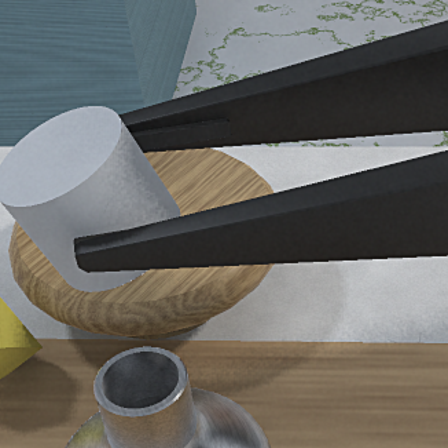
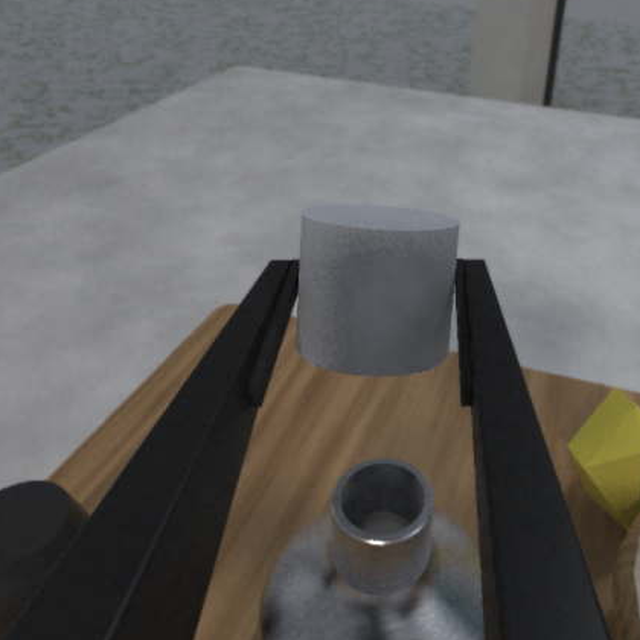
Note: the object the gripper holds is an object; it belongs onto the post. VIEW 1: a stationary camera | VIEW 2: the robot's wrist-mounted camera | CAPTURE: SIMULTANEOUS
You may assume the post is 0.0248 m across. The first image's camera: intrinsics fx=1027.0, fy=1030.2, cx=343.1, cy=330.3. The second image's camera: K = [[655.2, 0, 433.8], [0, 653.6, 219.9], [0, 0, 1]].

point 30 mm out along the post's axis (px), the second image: [385, 404]
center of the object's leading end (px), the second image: [372, 347]
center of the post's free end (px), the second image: [382, 496]
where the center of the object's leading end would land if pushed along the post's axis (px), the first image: [155, 383]
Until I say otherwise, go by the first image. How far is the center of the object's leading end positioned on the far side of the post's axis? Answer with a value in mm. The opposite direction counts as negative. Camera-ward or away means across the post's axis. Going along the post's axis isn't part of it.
-2.9
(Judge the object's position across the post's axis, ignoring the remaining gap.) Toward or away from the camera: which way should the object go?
Away from the camera
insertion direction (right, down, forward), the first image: [0.03, 0.70, 0.71]
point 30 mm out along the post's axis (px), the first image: [119, 296]
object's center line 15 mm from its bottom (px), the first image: [86, 194]
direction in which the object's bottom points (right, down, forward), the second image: [-0.08, 0.99, 0.15]
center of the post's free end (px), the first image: [140, 379]
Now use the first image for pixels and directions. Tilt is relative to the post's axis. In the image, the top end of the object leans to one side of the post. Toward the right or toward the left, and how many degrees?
Toward the left, 19°
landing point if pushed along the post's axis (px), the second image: [370, 509]
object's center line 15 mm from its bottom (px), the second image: [377, 275]
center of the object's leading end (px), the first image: [121, 241]
